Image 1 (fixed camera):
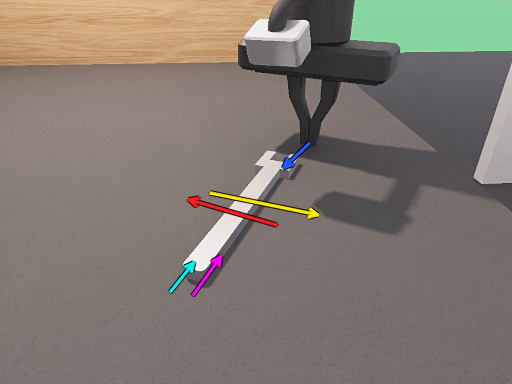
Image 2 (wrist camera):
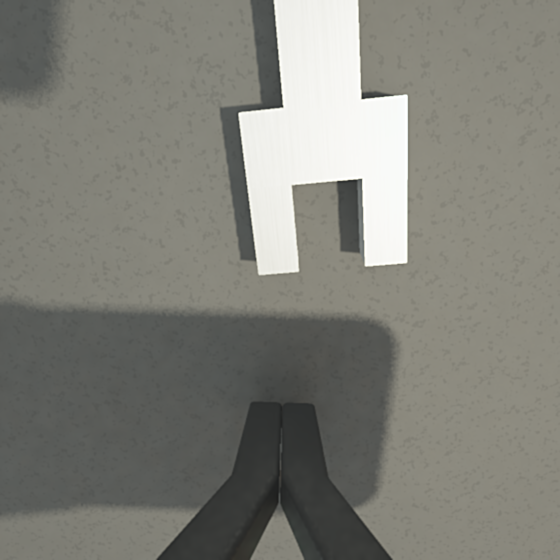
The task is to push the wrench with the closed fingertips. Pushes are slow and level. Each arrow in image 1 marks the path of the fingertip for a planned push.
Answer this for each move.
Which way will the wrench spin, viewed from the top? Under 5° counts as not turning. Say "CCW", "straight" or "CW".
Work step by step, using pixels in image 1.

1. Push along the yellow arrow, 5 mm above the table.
Center of mass: [252, 196]
Path: [210, 193] to [317, 214]
Looking along the push, its line passes 9 mm right of the center of mass.
Pushing on the right turns it counterclockwise.
Answer: CCW
